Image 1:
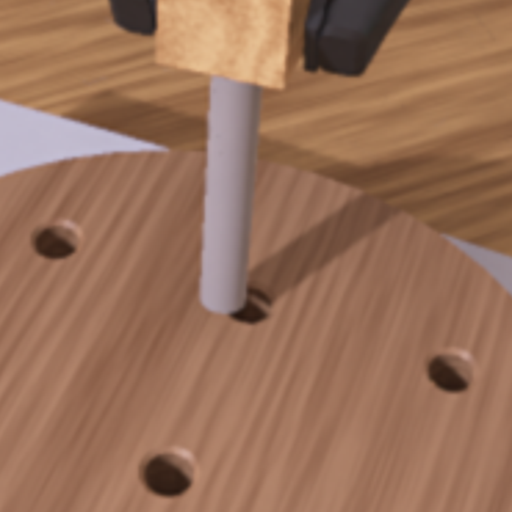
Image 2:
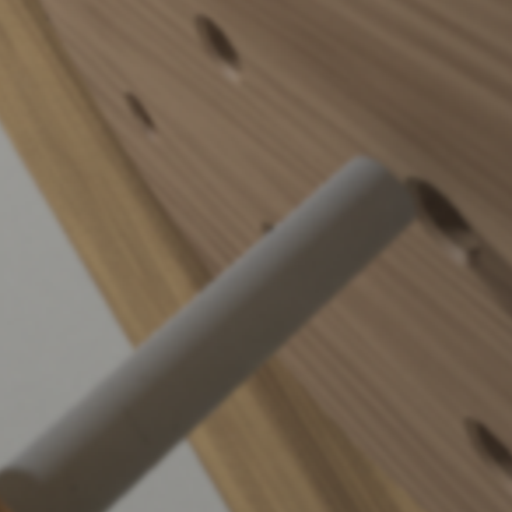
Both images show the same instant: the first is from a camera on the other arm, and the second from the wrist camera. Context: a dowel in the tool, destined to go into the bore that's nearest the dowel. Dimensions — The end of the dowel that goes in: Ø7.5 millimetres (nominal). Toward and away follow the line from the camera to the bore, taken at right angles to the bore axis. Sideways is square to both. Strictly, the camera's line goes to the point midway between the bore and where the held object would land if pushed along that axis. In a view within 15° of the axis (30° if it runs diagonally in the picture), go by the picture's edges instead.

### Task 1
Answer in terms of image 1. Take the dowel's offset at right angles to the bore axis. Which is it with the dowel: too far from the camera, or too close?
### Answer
Too close to the camera, 2.3 mm.

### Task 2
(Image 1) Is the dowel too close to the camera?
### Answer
Yes.

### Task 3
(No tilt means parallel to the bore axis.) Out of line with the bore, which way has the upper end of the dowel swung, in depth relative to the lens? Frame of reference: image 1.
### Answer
Away from the lens

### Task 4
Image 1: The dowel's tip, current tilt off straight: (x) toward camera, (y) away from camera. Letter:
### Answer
x

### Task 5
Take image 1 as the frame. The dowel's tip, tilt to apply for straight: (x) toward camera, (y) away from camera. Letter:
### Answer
y

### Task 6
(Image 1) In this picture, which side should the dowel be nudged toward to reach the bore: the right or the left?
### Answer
It should be nudged toward the right.

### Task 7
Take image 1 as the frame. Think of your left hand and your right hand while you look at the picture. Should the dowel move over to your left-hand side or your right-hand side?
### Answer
It should move over to the right-hand side.
